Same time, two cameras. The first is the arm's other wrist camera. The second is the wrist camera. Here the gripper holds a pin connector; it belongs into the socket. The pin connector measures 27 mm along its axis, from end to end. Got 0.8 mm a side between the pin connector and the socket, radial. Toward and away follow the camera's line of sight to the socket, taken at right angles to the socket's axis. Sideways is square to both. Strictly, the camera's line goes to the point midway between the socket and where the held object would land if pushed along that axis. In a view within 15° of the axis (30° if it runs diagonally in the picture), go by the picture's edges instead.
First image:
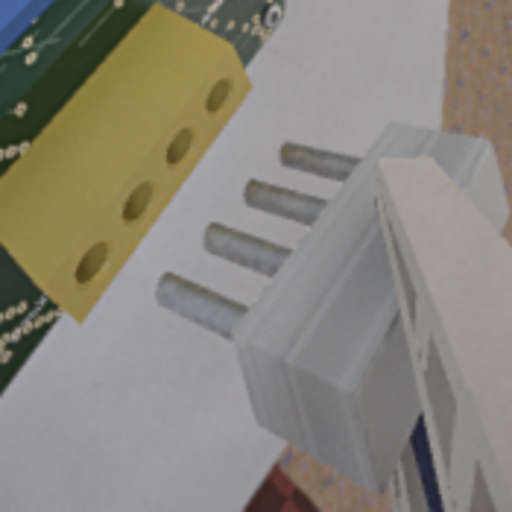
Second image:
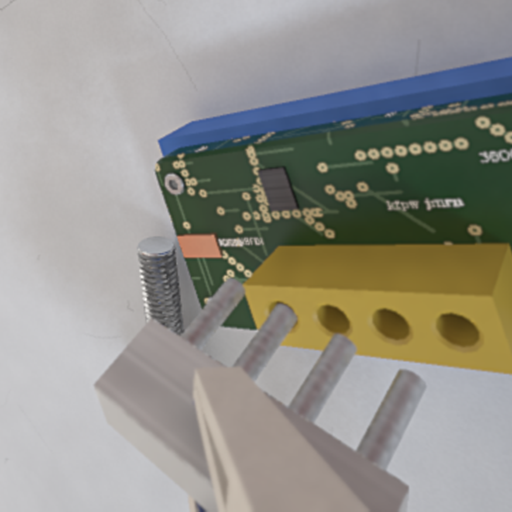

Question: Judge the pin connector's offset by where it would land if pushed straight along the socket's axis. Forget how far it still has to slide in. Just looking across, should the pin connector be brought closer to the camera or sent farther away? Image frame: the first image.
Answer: closer
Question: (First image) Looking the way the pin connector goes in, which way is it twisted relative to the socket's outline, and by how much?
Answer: Clockwise, 24°
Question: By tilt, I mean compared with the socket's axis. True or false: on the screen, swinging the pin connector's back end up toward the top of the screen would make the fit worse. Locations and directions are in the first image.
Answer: True
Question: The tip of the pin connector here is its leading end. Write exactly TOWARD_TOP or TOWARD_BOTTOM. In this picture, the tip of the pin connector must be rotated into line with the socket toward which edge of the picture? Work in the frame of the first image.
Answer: TOWARD_TOP
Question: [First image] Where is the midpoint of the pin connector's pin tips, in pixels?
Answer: x=232, y=214
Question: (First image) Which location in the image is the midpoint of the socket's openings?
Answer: x=161, y=175
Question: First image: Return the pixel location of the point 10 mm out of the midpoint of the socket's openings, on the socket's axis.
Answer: x=220, y=223
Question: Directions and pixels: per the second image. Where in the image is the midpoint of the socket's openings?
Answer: x=359, y=323
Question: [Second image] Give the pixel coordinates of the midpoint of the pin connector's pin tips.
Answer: x=314, y=327
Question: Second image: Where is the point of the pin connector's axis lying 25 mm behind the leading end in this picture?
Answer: x=212, y=481
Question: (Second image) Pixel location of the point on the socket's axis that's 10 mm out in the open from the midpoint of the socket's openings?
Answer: x=336, y=362
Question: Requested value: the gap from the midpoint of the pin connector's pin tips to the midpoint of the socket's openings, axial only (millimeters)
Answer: 8.5 mm
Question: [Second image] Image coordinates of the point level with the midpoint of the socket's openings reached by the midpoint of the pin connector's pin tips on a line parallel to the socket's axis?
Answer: x=335, y=297
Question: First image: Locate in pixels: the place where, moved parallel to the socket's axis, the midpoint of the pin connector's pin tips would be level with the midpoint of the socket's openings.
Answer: x=183, y=175
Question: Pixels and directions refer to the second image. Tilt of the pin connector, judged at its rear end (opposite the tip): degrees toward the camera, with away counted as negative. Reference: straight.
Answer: -19°
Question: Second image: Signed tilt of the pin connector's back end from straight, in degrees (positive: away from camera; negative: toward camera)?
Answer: +19°
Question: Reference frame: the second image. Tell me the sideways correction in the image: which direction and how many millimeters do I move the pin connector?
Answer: Right, 4.2 mm
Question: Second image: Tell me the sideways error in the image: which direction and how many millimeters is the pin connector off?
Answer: Left, 4.2 mm
